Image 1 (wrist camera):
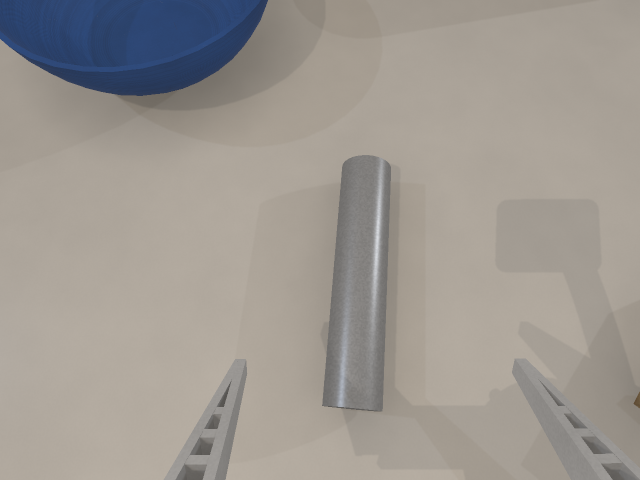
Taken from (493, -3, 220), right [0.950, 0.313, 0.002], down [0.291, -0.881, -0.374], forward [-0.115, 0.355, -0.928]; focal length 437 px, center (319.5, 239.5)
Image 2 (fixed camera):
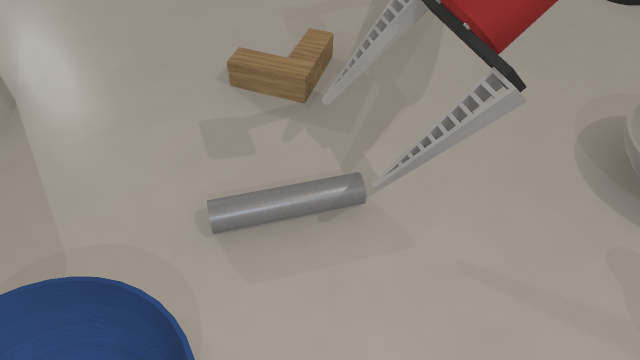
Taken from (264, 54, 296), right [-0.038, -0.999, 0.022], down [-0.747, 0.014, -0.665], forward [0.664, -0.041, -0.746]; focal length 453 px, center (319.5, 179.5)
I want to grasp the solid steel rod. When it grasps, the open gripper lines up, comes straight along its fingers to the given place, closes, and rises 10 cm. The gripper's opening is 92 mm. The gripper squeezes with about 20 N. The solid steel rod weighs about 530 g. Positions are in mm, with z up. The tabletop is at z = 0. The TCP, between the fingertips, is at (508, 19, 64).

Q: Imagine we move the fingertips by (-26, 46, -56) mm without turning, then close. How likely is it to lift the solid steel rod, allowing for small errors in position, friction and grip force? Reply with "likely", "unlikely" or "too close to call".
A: likely
